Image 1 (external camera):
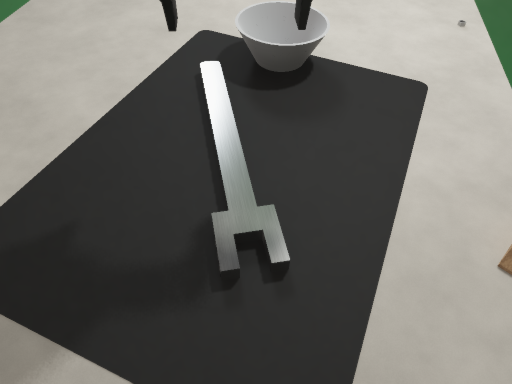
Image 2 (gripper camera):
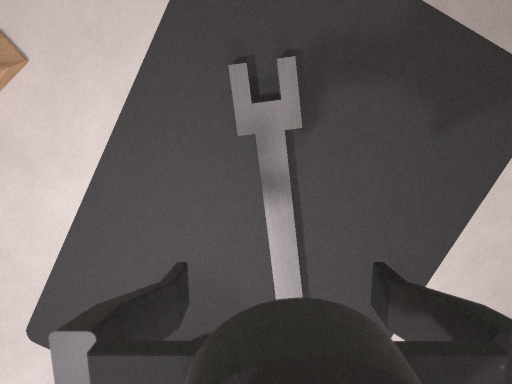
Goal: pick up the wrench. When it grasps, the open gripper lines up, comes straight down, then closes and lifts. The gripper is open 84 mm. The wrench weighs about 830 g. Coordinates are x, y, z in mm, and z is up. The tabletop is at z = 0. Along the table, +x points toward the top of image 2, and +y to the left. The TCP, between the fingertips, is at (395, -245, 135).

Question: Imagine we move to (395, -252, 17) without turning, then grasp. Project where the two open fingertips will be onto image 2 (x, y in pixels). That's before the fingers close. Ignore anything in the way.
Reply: (228, 218) and (330, 218)

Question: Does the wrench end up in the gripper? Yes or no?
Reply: No

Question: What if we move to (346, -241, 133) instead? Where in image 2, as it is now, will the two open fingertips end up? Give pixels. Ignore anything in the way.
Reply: (185, 375) and (355, 376)

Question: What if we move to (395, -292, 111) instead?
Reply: (287, 263) and (445, 263)
